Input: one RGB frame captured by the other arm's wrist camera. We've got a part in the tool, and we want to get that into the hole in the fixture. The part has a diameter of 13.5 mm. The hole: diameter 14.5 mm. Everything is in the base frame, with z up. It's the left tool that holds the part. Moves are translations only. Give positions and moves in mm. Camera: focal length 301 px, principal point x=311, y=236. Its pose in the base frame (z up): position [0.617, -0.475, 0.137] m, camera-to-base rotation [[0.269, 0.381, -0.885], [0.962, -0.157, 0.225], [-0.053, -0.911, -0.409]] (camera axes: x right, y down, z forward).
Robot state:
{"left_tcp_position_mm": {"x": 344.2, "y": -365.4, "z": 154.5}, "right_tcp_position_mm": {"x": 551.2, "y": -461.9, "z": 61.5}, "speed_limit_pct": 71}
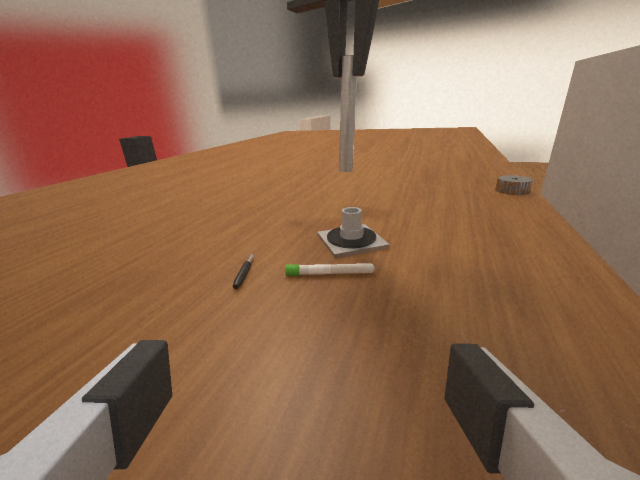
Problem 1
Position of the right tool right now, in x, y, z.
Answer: {"x": 551.2, "y": -461.9, "z": 61.5}
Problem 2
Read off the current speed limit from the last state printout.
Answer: 71%
